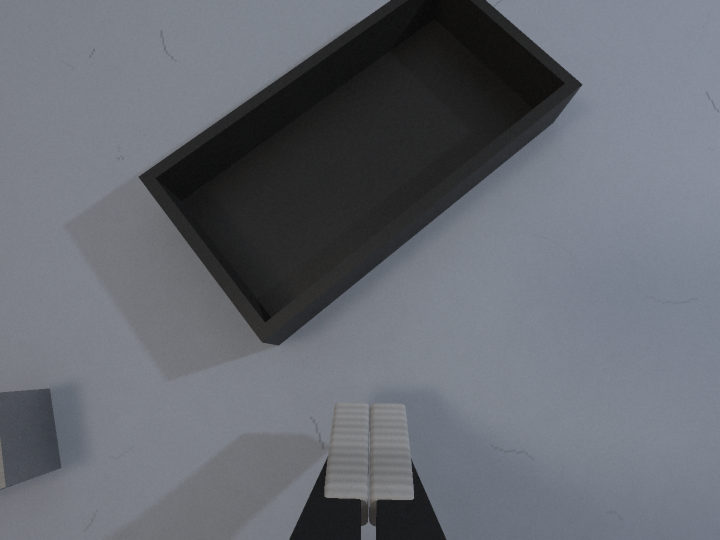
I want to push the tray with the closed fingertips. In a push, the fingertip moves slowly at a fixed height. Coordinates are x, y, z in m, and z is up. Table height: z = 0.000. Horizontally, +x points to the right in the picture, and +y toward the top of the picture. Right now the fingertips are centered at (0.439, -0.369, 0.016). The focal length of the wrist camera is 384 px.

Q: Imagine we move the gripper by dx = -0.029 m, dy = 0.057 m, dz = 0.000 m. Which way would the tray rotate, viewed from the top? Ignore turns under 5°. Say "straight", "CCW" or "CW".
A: CW

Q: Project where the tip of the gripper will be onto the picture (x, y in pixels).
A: (278, 226)

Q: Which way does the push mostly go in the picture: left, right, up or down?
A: up

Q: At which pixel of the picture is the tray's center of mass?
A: (364, 153)

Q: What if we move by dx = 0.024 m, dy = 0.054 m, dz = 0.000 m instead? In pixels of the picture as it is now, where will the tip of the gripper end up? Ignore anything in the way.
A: (445, 232)

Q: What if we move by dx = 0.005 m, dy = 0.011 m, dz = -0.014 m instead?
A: (385, 374)

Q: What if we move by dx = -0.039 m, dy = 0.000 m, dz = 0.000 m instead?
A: (235, 414)

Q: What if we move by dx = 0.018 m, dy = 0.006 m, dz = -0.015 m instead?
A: (426, 390)

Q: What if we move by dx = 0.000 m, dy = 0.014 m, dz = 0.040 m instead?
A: (369, 364)
